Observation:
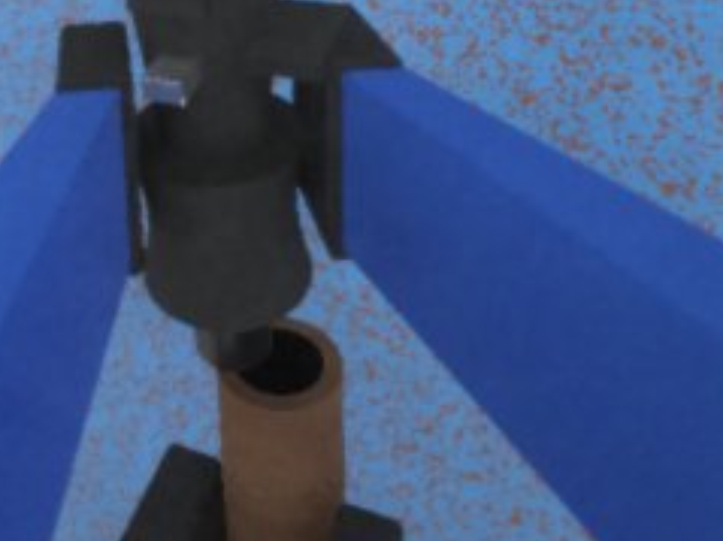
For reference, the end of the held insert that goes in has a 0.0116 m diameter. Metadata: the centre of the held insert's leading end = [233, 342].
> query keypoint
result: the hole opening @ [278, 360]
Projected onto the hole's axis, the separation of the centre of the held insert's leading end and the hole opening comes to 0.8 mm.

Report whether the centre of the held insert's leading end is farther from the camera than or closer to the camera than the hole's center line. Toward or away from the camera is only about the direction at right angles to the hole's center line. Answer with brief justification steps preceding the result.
Leading end at [233, 342], hole at [278, 360]
Gap along the axis ≈ 0.8 mm
Pushed straight in, it lands at [233, 347]
Its miss has a component of 13.1 px farther from the camera
Scale that way ≈ 5.02 px/mm
Offset = 13.1 / 5.02 = 2.6 mm
Final answer: Farther
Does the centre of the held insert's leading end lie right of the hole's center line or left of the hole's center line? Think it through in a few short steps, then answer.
Leading end at [233, 342], hole at [278, 360]
Gap along the axis ≈ 0.8 mm
Pushed straight in, it lands at [233, 347]
Its miss has a component of 43.7 px left
Scale that way ≈ 6.77 px/mm
Offset = 43.7 / 6.77 = 6.5 mm
Final answer: Left
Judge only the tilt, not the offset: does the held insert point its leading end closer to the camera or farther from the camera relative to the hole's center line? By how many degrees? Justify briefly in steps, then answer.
If it were straight, the held insert would be seen about 48° from end-on
It's seen about 44° from end-on
Its tail end leans 48 - 44 = 4° closer to the camera, so its leading end points farther from the camera
Final answer: Farther, 4°
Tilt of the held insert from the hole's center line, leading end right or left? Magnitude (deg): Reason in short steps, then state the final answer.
Leading end at [233, 342]
50 mm back along its center line: [208, 50]
If it were straight, that would be at [215, 38]
The difference has a component of 7.1 px left
At about 7.54 px/mm, that's 7.1 / 7.54 = 0.9 mm
Its tail end leans asin(0.9 / 50) = 1° that way, so its leading end points right
Final answer: Right, 1°
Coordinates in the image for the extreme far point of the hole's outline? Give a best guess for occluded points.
[275, 327]
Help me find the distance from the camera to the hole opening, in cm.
15.0 cm
